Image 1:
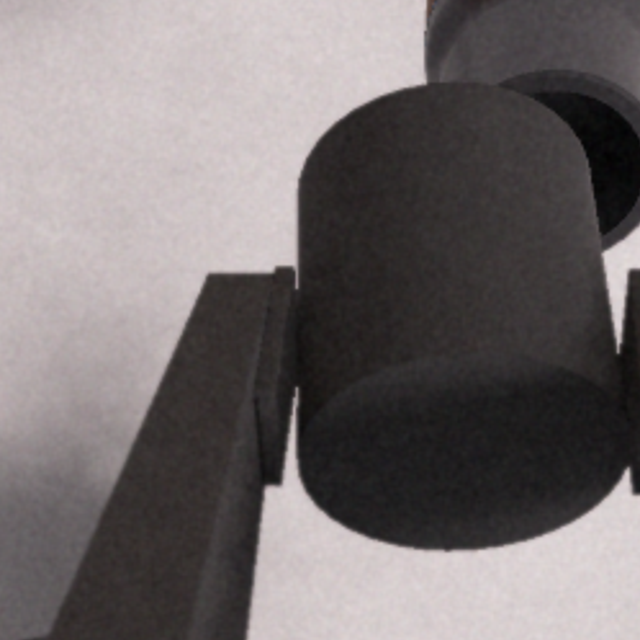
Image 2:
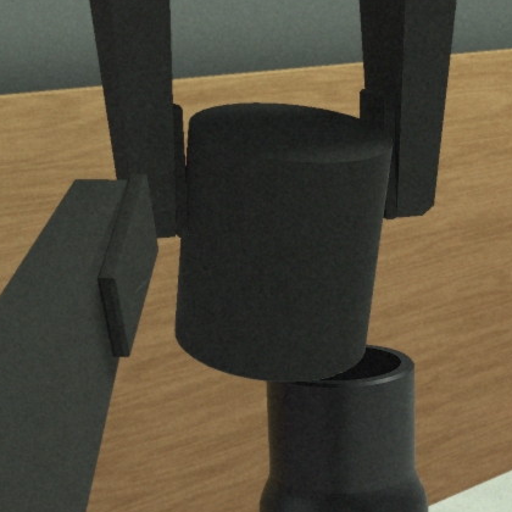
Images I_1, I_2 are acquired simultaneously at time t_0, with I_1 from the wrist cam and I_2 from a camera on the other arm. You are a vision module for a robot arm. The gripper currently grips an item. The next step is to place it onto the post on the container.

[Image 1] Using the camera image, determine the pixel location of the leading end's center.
(442, 194)
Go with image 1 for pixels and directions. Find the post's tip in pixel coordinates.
(550, 174)
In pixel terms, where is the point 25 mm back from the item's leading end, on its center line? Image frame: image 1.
(459, 418)
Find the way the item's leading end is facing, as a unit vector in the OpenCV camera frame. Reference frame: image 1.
[0.00, -0.80, 0.60]
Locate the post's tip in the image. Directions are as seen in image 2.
(339, 362)
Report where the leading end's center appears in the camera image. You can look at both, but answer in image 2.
(270, 339)
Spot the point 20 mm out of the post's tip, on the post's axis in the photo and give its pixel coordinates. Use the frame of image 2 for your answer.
(336, 219)
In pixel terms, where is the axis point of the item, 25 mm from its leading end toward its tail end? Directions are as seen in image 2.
(288, 162)
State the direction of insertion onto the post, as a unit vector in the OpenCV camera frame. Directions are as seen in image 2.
[0.03, 0.97, 0.25]
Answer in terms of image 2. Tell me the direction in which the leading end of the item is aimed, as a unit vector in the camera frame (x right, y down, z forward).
[-0.10, 0.91, 0.41]
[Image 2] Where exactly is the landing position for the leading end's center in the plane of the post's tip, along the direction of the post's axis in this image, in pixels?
(271, 369)
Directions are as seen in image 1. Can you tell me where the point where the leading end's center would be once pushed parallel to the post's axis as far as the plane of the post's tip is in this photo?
(443, 168)
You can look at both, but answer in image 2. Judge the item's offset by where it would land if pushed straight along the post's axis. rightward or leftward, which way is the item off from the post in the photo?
leftward
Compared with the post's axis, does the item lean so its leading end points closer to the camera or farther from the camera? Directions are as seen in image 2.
farther
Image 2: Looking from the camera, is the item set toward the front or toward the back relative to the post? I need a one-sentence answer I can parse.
It is set toward the front.
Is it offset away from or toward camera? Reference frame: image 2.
Toward
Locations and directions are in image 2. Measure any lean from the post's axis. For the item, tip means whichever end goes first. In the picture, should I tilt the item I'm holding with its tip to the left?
No
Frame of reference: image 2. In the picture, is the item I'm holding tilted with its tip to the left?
Yes
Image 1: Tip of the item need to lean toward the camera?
No
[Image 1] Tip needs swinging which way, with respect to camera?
Away from the camera.
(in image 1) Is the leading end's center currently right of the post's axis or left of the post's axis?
left
